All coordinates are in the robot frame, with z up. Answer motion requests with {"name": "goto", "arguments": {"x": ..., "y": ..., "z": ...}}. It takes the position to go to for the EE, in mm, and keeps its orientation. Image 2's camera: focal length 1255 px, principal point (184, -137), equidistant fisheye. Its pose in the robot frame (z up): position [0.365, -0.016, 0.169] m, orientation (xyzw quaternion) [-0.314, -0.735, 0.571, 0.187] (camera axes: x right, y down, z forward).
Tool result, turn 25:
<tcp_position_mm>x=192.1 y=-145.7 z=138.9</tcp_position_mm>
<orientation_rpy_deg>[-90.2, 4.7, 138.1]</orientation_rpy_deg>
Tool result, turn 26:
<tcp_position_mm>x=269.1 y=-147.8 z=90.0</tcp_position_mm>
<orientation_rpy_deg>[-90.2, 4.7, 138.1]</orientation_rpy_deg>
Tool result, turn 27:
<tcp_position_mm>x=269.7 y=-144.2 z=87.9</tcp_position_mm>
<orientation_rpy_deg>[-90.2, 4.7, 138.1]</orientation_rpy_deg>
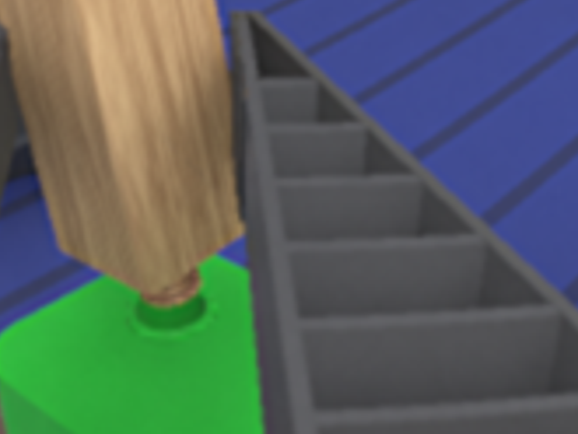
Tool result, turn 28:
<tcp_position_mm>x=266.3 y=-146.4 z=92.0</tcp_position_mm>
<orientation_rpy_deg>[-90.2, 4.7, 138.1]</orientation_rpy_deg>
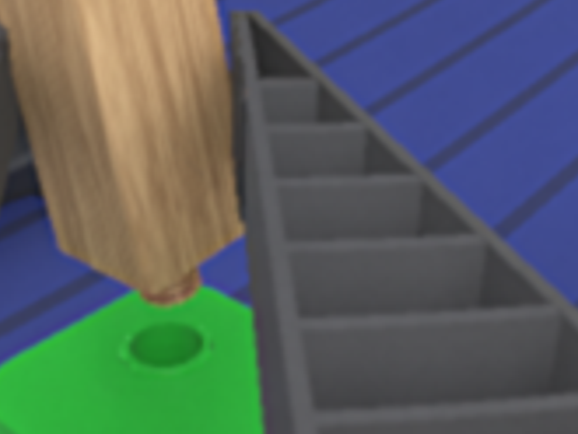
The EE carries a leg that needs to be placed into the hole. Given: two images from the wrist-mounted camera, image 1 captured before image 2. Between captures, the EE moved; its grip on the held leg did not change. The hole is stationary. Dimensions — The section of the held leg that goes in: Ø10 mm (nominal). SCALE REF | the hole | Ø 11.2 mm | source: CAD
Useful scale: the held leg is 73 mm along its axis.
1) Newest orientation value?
[-90.2, 4.7, 138.1]
